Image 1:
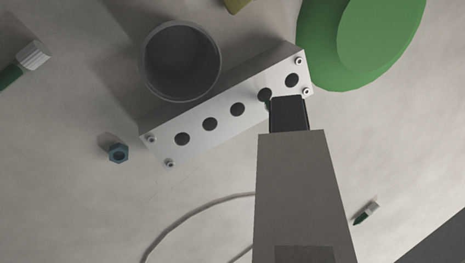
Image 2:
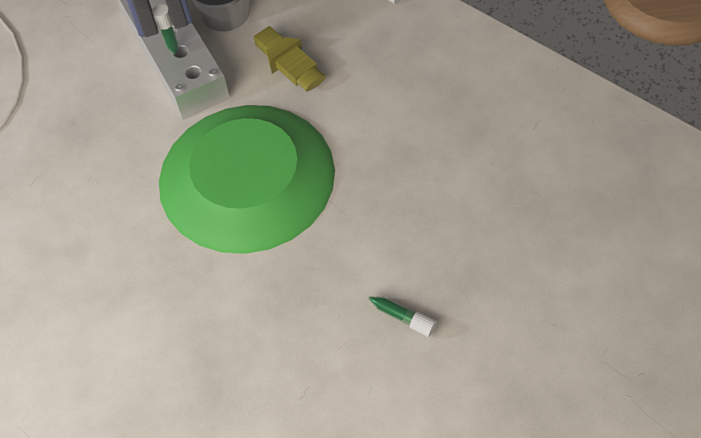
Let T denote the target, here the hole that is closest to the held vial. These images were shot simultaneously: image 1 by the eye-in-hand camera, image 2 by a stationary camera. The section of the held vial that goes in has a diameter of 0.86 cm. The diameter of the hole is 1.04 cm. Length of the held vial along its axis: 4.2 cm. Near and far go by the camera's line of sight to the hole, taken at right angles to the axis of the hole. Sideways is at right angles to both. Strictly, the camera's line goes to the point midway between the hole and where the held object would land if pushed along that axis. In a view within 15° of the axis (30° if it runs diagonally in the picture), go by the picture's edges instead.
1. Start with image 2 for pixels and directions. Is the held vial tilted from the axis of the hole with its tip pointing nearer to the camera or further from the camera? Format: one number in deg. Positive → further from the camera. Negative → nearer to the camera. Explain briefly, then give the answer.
If it were straight, the held vial would be seen about 43° from end-on
It's seen about 42° from end-on
Its tail end leans 43 - 42 = 1° nearer to the camera, so its tip points further from the camera
Answer: 1
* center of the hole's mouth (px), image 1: (264, 94)
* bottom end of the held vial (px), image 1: (265, 100)
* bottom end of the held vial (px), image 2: (175, 53)
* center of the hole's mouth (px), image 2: (180, 51)
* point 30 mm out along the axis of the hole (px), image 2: (171, 21)
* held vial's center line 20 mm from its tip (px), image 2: (168, 33)
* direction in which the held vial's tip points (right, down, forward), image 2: [0.06, 0.50, 0.87]
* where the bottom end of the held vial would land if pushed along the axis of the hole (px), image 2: (175, 53)
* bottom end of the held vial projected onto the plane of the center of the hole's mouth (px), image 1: (265, 99)
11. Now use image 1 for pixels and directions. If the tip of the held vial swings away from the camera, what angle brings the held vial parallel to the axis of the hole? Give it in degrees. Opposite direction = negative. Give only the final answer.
1
